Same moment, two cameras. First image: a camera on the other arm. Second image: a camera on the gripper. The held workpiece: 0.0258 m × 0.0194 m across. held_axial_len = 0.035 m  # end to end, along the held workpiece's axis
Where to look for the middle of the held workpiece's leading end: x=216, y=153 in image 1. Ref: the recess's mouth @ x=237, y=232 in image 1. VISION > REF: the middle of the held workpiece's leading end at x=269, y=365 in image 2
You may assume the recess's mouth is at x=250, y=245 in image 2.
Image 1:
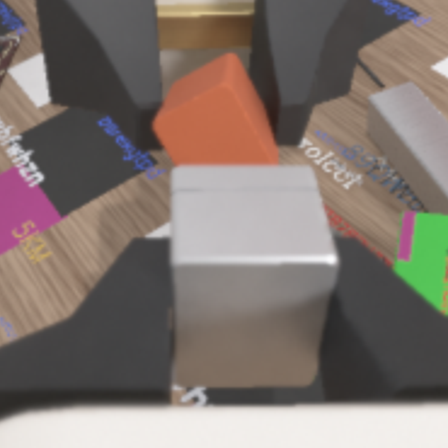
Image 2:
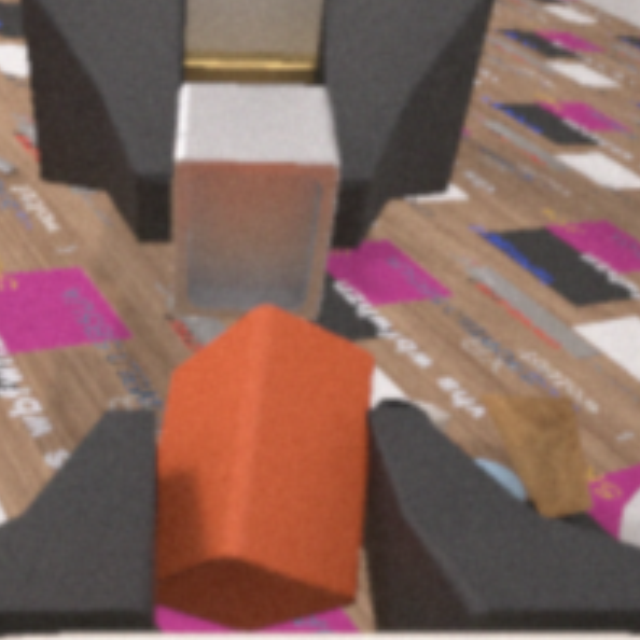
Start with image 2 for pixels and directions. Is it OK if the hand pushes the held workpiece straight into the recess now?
No. Swing the held workpiece's back end 8° right and 16° to the near side, pivoting on its leading end. Roll it 31° counterclockwise, as seen from its back end. Shift the held workpiece 2.3 mm left and 1.1 mm to the near side. Then slide it straight in.
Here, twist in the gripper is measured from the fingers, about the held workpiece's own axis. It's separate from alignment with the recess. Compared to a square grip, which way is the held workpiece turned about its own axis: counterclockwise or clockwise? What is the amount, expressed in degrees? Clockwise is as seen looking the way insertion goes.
Clockwise, 29°
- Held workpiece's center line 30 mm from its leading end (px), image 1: x=223, y=115
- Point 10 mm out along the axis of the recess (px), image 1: x=233, y=199
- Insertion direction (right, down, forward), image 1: [0.02, 0.66, -0.75]
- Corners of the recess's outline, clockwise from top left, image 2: x=189, y=171, x=323, y=174, x=305, y=311, x=186, y=307
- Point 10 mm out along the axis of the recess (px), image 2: x=251, y=283
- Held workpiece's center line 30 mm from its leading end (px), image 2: x=242, y=565
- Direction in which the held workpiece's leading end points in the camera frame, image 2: [0.16, -0.87, 0.46]
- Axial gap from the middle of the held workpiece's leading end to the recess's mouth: 27.5 mm
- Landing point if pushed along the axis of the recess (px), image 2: x=265, y=250
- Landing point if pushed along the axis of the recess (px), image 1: x=224, y=236
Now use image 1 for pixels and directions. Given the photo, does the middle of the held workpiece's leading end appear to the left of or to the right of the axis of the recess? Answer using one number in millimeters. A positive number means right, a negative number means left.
-2.5
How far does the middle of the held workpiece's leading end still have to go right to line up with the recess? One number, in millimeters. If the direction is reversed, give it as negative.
2.5
